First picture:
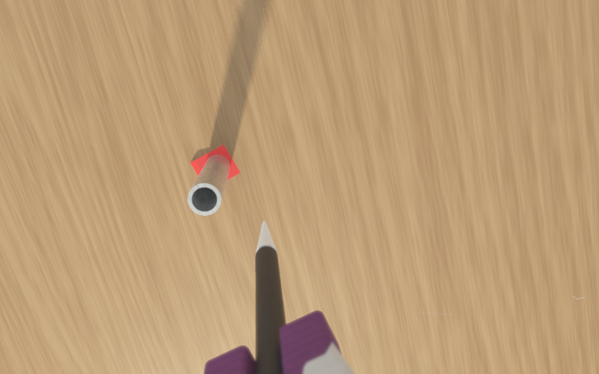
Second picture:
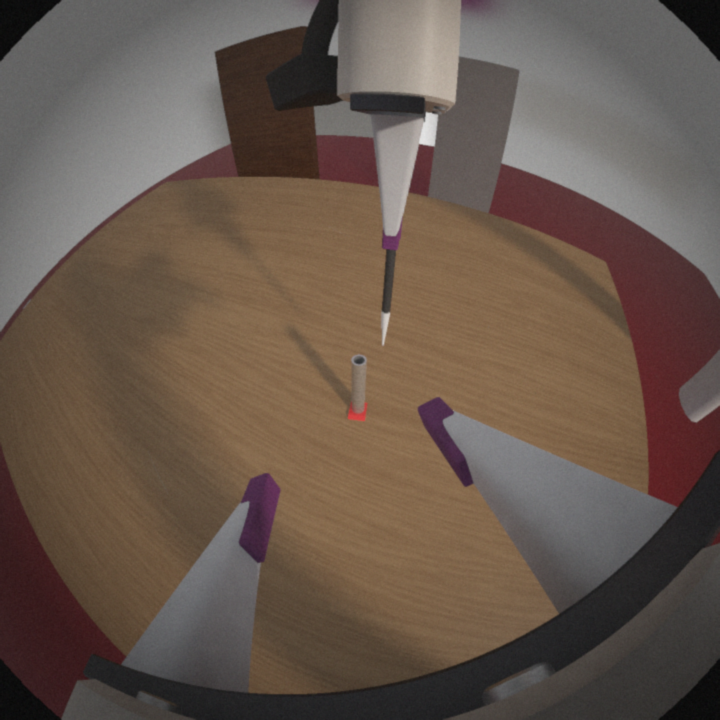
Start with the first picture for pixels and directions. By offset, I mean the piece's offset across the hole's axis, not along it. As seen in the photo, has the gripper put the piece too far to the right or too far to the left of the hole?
It has put it too far to the right.
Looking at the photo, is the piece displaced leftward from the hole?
No
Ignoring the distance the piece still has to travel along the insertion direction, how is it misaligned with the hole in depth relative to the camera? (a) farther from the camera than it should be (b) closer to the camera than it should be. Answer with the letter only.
a
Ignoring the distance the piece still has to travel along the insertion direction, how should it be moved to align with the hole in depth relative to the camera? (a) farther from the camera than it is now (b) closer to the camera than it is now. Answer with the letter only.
b
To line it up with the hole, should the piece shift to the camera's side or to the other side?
the camera's side
